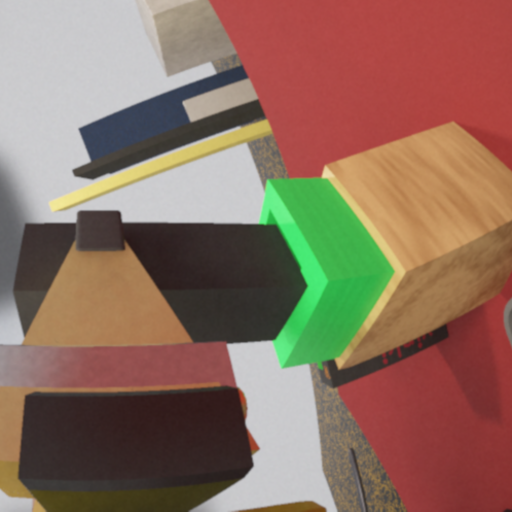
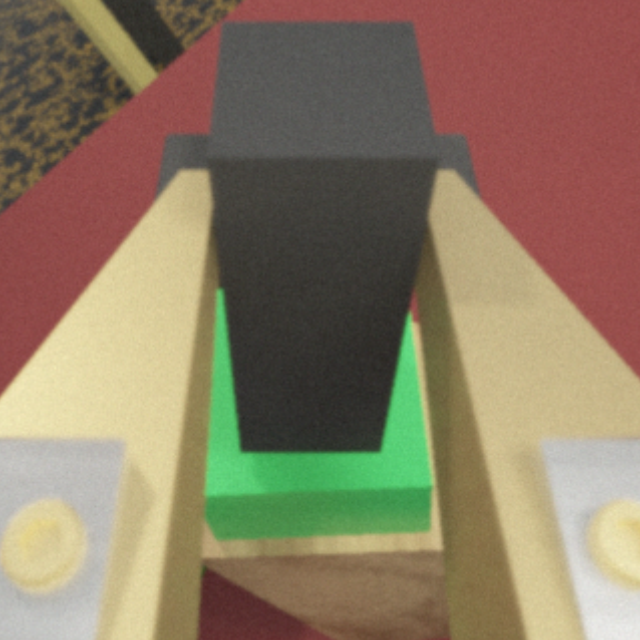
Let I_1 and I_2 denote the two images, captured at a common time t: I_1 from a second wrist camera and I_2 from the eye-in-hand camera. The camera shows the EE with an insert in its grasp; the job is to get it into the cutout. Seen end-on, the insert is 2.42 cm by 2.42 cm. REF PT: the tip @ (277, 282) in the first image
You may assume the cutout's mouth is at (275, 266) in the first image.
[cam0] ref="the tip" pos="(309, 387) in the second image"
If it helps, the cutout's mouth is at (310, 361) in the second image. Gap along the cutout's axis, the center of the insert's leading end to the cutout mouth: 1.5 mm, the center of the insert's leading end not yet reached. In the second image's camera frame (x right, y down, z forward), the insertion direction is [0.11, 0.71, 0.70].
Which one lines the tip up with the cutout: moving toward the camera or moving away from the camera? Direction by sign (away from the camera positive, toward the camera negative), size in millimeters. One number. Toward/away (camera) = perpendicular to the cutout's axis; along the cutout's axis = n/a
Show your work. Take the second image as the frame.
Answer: The second image: tip at (309, 387), cutout at (310, 361)
The first image: tip at (277, 282), cutout at (275, 266)
Let g be the gap along the axis, d the offset away from the second image's camera, and s the offset to the right in the second image
s ≈ -1.2 mm
In the second image it looks -4.4 mm out along the axis: 0.49 g + 0.87 d + 0.01 s = -4.4
In the first image it looks -0.2 mm out along the axis: 0.91 g + 0.31 d - 0.26 s = -0.2
Solving: g = 1.4 mm, d = -5.8 mm
Answer: 5.8
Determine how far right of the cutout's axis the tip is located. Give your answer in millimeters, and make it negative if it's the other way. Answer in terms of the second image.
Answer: -1.2
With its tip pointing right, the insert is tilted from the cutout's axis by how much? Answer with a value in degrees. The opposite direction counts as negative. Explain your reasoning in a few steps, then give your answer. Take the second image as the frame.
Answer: Tip at (309, 387)
50 mm back along its center line: (315, 208)
If it were straight, that would be at (274, 210)
The difference has a component of 40.3 px right
At about 7.37 px/mm, that's 40.3 / 7.37 = 5.5 mm
Its back end leans asin(5.5 / 50) = 6° that way, so its tip points left
Answer: -6
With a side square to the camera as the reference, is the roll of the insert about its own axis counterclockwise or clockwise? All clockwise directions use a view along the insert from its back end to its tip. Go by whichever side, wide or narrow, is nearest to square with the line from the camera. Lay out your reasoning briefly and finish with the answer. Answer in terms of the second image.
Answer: Across its tip, its midline runs from (243, 387) to (375, 387)
Square to the camera, that would run from (243, 384) to (375, 390)
So it's rolled about 3° counterclockwise
Answer: Counterclockwise
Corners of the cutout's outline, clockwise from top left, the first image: (269, 208), (302, 267), (278, 325), (255, 266)
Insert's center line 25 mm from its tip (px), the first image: (198, 284)
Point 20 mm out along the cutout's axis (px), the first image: (214, 273)
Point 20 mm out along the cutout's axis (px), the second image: (300, 302)
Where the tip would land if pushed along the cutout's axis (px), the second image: (310, 391)
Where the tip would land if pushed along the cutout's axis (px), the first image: (281, 282)
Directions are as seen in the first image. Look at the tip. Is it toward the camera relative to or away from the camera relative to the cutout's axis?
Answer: Toward
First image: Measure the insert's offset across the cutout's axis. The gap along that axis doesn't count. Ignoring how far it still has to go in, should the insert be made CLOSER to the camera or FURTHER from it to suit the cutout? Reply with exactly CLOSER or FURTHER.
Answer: FURTHER
